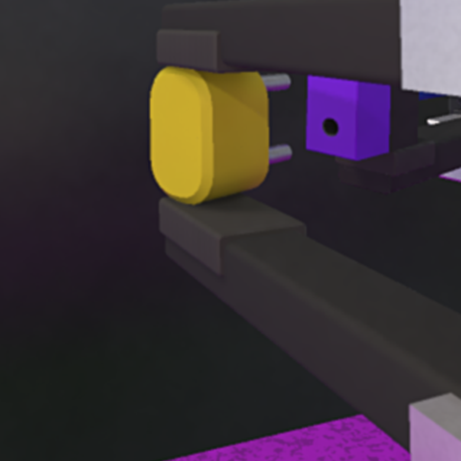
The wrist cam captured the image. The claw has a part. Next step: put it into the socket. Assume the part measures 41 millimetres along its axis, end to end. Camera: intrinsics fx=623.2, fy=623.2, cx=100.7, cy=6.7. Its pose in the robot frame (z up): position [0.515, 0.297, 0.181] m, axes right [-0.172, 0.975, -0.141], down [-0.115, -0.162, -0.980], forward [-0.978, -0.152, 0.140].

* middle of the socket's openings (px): (331, 96)
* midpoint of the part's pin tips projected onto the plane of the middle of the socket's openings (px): (344, 106)
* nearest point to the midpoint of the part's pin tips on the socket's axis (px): (272, 104)

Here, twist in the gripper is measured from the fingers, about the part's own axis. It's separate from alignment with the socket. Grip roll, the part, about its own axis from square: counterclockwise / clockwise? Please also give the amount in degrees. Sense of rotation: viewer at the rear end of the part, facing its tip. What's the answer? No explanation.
0.0°

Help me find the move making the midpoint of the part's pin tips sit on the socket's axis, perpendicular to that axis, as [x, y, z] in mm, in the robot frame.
[-2.6, -2.7, 3.5]

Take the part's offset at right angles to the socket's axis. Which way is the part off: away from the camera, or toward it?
toward

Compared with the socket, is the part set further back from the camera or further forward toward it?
Further forward

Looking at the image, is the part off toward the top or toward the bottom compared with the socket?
It's off toward the bottom of the image.

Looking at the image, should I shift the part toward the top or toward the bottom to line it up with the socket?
Shift it toward the top of the image.
